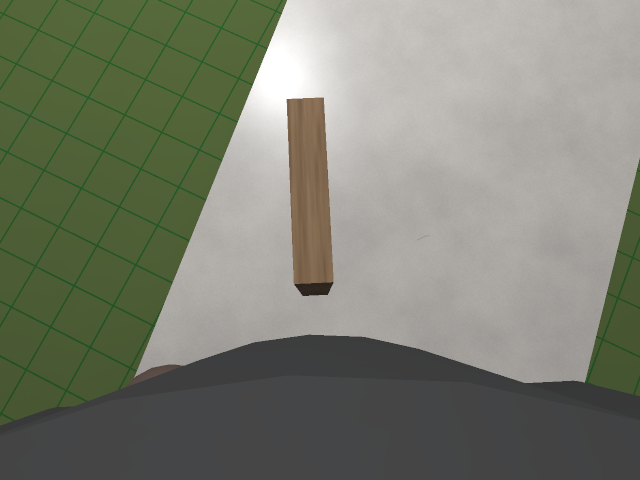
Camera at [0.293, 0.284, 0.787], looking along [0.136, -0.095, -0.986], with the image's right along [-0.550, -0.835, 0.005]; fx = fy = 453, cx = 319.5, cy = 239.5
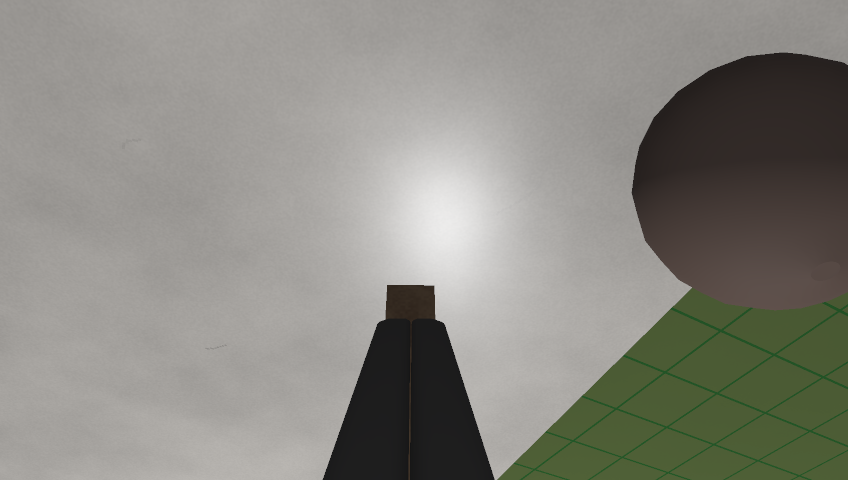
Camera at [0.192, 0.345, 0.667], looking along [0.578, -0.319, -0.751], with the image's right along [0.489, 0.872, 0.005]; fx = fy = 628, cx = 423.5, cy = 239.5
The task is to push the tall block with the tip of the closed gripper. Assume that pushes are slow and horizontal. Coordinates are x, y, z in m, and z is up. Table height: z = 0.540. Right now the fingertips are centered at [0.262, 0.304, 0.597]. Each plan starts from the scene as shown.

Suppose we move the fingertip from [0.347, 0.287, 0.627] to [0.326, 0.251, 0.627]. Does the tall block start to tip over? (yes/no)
yes

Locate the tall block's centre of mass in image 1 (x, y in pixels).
[311, 215]

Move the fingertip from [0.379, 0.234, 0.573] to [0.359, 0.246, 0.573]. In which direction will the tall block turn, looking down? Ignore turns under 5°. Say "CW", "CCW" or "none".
none

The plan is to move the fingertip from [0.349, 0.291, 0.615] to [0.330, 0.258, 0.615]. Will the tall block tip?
Yes

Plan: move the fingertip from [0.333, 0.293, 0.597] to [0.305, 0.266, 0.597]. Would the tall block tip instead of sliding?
Yes.

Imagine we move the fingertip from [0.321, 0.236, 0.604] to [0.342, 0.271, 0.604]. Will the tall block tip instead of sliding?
Yes
